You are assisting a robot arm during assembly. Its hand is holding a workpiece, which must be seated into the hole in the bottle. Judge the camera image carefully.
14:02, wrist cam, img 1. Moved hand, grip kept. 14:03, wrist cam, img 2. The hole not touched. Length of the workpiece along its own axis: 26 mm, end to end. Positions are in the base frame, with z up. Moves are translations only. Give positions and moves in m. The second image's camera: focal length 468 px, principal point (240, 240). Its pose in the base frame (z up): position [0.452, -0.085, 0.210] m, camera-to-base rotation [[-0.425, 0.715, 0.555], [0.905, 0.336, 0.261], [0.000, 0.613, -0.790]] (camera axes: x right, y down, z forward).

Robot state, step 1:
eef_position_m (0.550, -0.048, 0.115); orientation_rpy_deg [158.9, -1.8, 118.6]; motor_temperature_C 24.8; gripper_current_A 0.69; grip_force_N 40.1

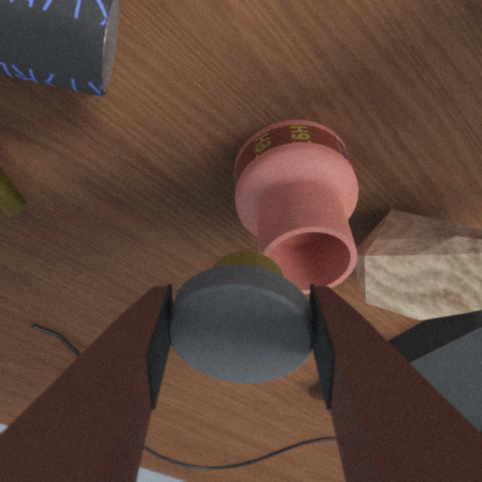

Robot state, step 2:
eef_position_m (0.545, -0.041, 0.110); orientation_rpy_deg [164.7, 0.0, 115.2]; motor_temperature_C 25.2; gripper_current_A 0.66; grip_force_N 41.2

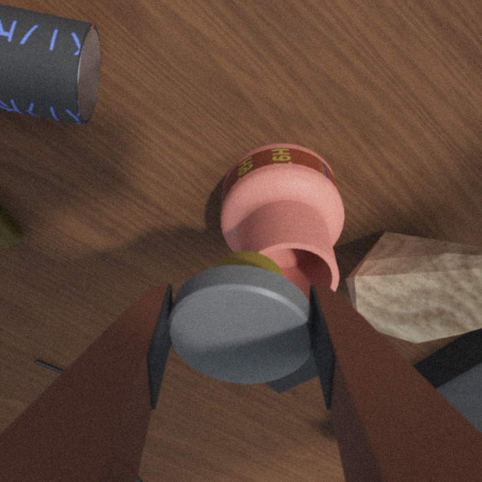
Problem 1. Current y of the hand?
-0.041 m
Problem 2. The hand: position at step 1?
(0.550, -0.048, 0.115)
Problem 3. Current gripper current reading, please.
0.66 A
